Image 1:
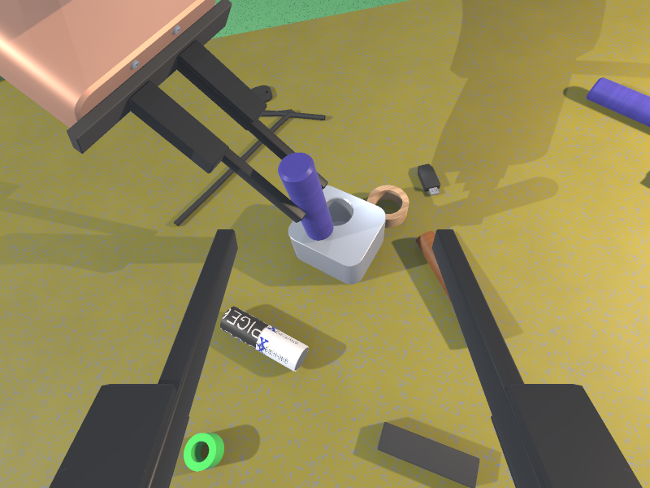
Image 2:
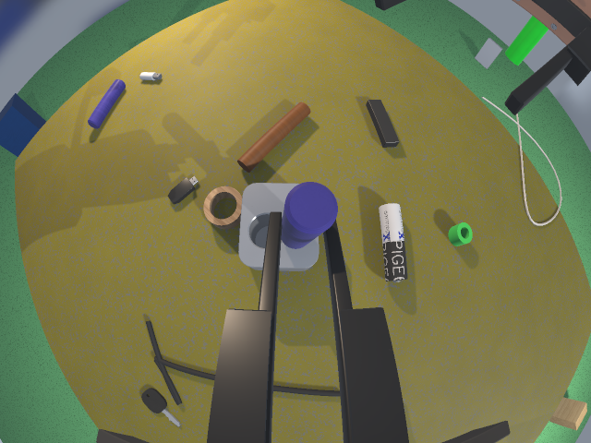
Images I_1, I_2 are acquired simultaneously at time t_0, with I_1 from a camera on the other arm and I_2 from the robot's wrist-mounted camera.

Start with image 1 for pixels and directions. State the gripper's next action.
Swing the held round peg's top 5° right, pivoting on its tip. Move the held round peg 15.4 mm right and 15.7 mm away from the camera. Then push it straight in.
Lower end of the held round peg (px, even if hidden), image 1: (320, 229)
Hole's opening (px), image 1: (336, 211)
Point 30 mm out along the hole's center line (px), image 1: (333, 189)
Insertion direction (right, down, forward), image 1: [0.09, 0.46, 0.89]
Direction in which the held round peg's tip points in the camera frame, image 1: [0.17, 0.44, 0.88]
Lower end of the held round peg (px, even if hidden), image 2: (295, 233)
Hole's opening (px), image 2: (266, 230)
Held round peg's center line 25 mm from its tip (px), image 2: (298, 228)
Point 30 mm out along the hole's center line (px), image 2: (262, 220)
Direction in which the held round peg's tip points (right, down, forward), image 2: [-0.09, 0.19, 0.98]
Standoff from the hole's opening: 2.1 mm
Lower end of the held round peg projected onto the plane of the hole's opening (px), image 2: (295, 234)
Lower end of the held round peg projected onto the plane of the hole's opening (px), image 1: (320, 230)
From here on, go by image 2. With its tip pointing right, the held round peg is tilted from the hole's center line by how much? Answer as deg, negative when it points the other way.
-3
